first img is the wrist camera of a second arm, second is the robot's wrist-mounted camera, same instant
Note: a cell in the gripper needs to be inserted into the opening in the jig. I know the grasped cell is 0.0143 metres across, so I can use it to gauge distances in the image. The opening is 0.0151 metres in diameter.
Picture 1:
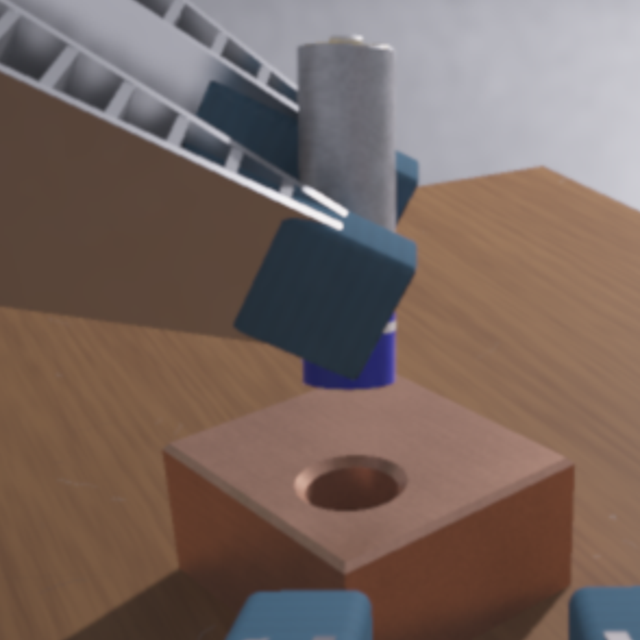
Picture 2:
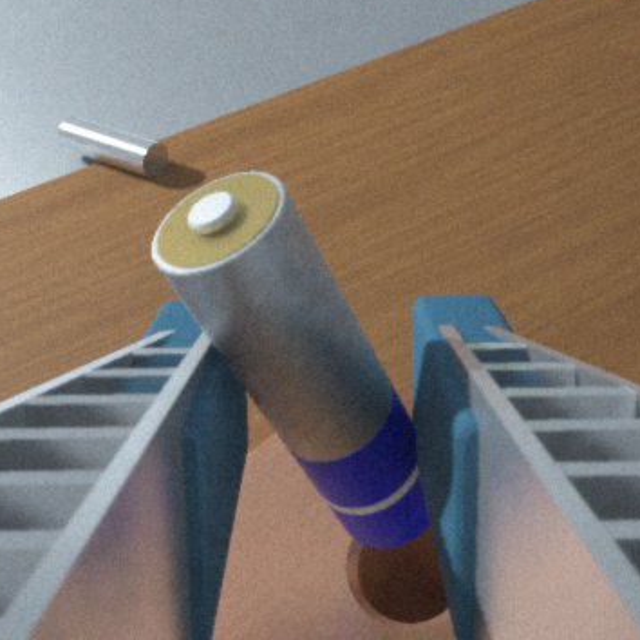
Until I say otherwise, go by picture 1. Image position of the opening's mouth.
(351, 482)
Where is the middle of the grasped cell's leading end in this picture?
(348, 383)
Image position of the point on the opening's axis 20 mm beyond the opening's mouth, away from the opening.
(344, 369)
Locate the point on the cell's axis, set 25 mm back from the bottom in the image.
(347, 219)
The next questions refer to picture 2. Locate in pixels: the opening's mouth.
(409, 564)
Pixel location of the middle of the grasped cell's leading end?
(391, 497)
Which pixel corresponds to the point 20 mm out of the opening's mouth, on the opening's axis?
(400, 485)
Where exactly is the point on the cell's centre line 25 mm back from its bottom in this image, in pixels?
(317, 378)
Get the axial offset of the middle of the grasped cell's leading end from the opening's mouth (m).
0.017
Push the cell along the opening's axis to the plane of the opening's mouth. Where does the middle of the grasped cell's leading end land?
(399, 562)
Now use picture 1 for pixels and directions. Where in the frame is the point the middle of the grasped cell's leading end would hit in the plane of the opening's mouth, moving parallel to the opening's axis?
(354, 477)
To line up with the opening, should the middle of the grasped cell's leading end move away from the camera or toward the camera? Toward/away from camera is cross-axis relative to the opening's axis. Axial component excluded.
toward
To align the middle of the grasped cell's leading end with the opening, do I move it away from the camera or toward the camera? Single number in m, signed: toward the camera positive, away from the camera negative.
0.001
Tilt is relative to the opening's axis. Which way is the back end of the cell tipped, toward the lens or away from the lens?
Away from the lens
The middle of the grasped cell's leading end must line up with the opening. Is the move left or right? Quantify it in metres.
0.001 m left
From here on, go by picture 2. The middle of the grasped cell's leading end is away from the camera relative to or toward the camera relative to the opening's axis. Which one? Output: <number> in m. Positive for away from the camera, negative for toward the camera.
0.000
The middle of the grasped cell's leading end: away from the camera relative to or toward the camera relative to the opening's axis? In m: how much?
0.000 m
